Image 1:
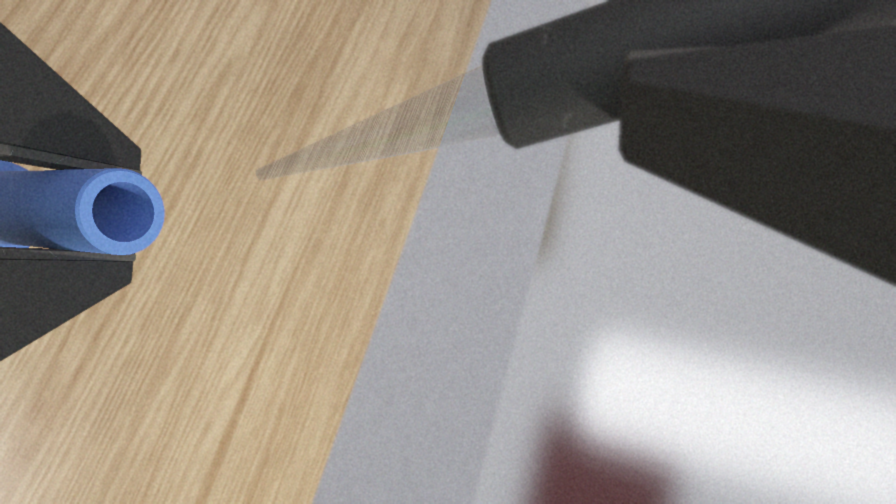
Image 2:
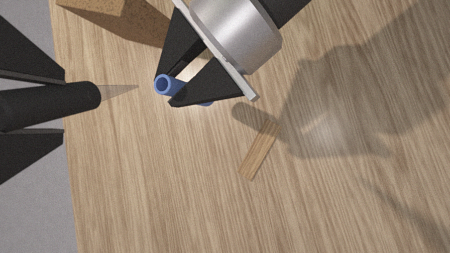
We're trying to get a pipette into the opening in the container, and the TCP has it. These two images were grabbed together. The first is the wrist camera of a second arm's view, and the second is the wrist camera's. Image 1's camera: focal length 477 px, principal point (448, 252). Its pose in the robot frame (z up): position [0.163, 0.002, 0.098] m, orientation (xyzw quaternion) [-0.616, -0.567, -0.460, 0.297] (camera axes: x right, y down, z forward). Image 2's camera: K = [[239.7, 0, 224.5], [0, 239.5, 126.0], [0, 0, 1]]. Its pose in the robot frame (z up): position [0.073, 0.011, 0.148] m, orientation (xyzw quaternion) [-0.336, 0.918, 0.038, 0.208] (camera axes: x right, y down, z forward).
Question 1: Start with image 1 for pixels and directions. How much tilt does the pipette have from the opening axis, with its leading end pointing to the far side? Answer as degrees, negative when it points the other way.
-8

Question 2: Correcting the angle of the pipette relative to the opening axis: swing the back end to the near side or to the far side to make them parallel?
Near side

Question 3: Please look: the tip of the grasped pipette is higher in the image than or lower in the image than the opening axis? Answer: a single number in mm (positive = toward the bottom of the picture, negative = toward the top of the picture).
-5.8

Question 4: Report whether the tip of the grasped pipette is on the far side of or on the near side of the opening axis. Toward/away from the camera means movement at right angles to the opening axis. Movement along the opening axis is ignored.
Far side

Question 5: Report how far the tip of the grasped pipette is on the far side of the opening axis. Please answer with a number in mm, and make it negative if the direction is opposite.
2.3

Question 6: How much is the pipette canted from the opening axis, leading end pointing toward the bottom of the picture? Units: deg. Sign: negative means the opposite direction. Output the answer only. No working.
14

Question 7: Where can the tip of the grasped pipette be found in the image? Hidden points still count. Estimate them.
(259, 174)

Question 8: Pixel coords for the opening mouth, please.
(124, 212)

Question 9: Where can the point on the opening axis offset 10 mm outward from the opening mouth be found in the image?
(166, 213)

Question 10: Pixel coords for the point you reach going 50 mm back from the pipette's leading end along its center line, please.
(632, 56)

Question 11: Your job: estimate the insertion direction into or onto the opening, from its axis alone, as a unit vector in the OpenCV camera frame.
[-0.91, -0.06, 0.41]

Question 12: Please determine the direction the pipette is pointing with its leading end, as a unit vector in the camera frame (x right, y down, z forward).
[-0.93, 0.21, 0.31]

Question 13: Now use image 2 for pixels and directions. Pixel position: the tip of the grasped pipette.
(137, 86)

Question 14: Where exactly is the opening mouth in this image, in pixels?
(161, 84)

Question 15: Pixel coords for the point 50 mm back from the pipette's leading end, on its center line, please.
(58, 101)

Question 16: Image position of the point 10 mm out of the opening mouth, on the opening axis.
(152, 81)

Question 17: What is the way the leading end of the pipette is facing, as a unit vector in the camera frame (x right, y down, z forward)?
[0.25, -0.27, 0.93]

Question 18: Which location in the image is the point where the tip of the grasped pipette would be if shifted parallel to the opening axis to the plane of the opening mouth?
(165, 92)

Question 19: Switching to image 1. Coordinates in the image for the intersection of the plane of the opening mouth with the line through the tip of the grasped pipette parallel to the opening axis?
(137, 176)
